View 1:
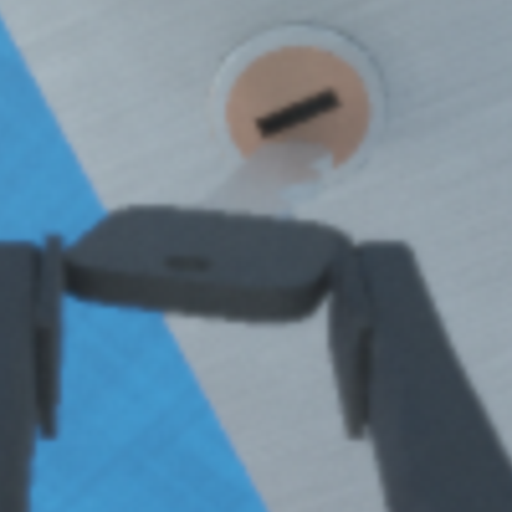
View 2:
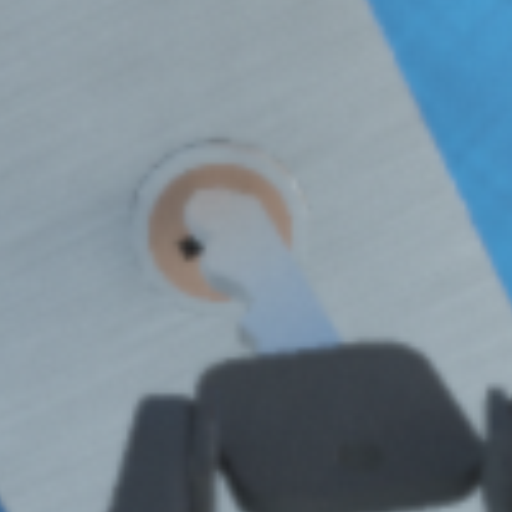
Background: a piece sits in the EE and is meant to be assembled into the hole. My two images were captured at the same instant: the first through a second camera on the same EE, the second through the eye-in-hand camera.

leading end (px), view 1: (307, 151)
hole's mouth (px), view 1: (297, 113)
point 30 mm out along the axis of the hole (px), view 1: (306, 253)
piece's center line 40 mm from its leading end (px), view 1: (206, 261)
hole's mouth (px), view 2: (220, 233)
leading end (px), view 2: (208, 197)
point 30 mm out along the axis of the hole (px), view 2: (229, 349)
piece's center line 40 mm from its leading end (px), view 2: (337, 432)
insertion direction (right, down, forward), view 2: [-0.05, -0.38, 0.92]
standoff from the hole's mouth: 0.6 mm
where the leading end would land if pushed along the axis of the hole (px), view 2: (208, 195)
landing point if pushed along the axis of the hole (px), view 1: (307, 149)
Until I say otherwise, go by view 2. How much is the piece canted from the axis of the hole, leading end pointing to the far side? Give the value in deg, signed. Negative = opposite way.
-11
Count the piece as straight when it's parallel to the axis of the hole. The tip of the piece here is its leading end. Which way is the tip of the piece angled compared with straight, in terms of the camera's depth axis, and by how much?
Toward the camera, 11°
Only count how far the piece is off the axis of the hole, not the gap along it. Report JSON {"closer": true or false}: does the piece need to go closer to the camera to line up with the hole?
{"closer": false}
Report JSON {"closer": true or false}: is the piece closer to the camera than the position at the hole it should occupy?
{"closer": true}
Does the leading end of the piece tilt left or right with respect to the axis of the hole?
left
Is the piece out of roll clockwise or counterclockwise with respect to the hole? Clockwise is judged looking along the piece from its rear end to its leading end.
clockwise
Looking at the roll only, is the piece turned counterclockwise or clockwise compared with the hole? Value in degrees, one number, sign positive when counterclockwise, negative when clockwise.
-26
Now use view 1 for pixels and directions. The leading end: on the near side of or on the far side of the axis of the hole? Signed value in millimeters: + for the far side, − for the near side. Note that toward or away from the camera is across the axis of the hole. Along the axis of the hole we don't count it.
+3.8
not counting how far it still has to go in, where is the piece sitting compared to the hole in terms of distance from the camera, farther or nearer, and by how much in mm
farther, 3.8 mm
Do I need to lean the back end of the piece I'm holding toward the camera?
No.
